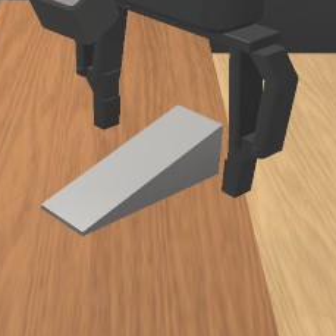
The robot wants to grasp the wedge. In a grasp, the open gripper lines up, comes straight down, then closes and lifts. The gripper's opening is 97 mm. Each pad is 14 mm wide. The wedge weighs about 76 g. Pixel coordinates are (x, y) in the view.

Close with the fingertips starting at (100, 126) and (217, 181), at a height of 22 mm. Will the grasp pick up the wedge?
Yes.
